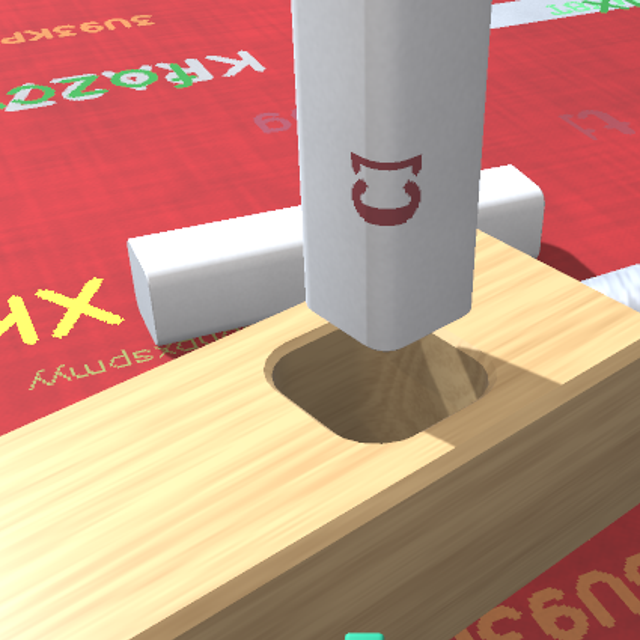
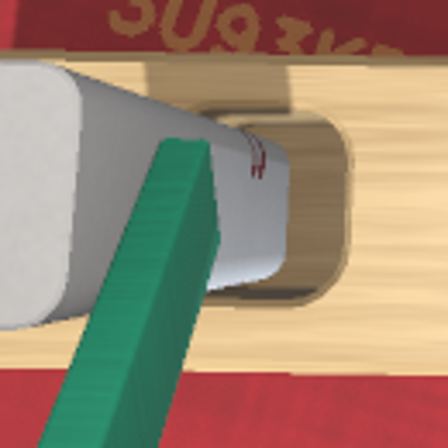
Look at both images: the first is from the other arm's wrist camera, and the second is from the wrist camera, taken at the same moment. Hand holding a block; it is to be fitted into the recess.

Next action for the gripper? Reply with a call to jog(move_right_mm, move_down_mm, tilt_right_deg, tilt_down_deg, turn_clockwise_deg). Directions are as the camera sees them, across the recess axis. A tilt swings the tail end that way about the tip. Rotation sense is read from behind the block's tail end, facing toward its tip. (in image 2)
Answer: jog(2.3, -0.9, 0, 0, 0)
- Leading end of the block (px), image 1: [388, 305]
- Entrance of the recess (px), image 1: [380, 369]
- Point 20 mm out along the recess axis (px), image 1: [380, 232]
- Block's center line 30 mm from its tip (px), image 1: [390, 72]
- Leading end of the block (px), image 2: [219, 208]
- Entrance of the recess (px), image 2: [251, 202]
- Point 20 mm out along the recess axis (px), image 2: [218, 199]
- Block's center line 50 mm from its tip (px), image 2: [97, 201]
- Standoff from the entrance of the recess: 8.4 mm
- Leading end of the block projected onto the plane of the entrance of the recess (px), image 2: [233, 209]
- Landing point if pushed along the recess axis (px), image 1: [388, 359]
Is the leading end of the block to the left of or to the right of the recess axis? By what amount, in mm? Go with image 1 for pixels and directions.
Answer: Right, 1.1 mm
